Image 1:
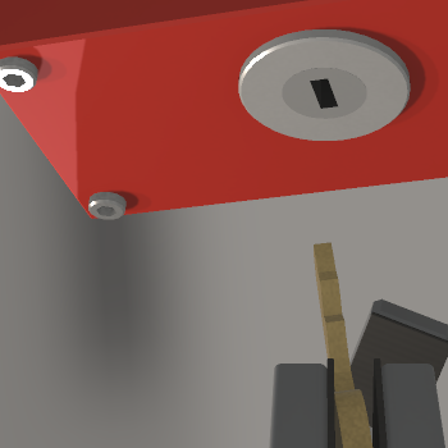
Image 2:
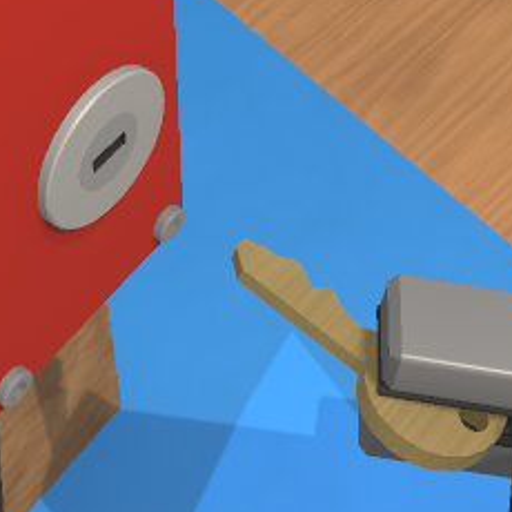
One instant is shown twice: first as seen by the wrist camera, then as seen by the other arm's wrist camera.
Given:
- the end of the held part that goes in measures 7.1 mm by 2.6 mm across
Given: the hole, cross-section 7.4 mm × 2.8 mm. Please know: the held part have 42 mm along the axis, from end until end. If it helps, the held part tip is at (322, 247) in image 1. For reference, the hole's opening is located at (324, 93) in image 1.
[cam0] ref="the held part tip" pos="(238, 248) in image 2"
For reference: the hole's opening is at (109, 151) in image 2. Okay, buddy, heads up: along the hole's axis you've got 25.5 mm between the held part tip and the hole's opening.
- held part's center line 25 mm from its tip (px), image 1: (346, 413)
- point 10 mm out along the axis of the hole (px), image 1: (323, 147)
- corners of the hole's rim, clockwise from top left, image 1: (309, 80), (327, 78), (338, 106), (320, 108)
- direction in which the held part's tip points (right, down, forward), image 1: [-0.13, -0.78, 0.61]
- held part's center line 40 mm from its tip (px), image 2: (480, 434)
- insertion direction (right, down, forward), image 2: [-0.80, -0.46, 0.39]
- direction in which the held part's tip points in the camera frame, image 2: [-0.77, -0.56, 0.30]
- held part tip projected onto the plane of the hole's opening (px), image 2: (97, 160)
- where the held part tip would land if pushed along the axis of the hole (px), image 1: (323, 104)
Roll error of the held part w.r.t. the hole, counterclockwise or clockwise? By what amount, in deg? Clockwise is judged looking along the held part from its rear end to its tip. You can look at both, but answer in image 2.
clockwise, 13 deg
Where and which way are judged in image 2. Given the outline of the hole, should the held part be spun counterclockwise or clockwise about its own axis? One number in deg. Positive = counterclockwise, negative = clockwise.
13
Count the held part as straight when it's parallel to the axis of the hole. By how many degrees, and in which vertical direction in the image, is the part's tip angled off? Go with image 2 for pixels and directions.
6° up
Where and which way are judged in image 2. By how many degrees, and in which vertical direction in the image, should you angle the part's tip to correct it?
6° down
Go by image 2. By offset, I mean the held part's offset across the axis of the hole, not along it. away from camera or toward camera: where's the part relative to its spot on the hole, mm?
toward camera, 1.9 mm
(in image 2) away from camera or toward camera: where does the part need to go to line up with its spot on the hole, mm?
away from camera, 1.9 mm
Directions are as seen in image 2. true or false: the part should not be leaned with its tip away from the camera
false
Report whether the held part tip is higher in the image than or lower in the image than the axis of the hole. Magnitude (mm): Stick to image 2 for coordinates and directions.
lower, 2.0 mm
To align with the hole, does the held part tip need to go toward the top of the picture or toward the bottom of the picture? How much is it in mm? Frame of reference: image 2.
up, 2.0 mm
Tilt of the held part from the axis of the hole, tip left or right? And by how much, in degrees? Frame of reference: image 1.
left, 8 deg
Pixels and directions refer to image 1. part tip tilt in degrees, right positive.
-8
